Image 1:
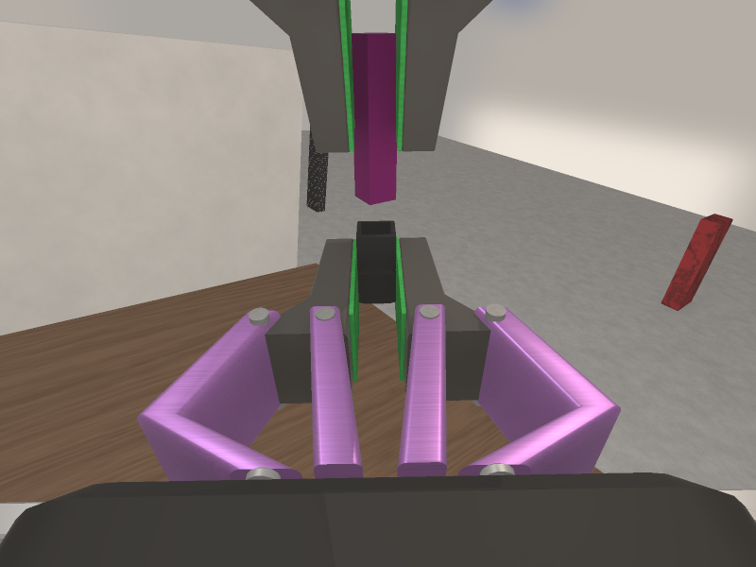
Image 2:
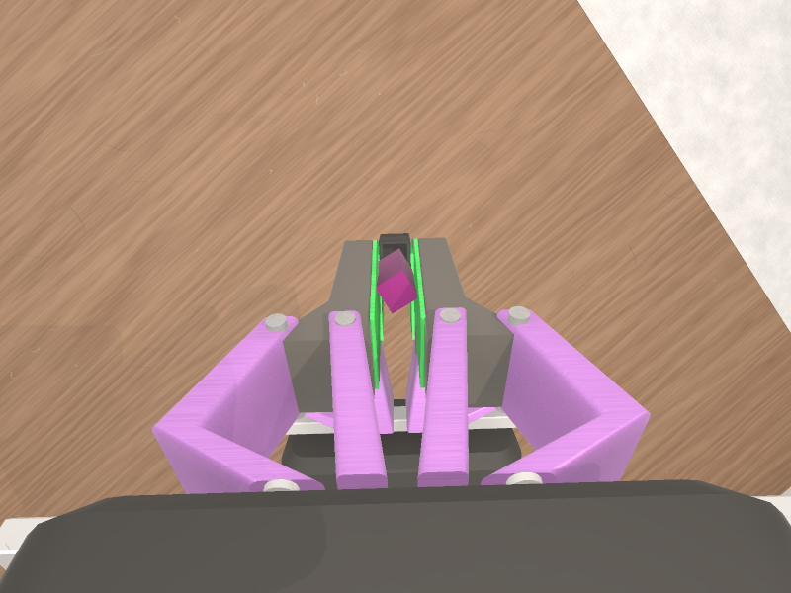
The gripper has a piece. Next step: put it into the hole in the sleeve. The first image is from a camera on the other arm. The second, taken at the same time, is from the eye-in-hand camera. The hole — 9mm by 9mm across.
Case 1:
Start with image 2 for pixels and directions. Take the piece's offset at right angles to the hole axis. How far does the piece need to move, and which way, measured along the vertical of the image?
1.5 mm toward the top
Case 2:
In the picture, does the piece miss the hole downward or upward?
It misses downward in the picture.
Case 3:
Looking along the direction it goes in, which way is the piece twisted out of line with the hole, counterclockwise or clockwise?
It's twisted 30° counterclockwise out of line.
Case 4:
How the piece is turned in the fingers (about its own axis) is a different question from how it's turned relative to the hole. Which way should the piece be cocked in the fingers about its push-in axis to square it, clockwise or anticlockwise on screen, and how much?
clockwise, 30°
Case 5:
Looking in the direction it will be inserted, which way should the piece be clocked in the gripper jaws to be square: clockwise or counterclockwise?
Clockwise
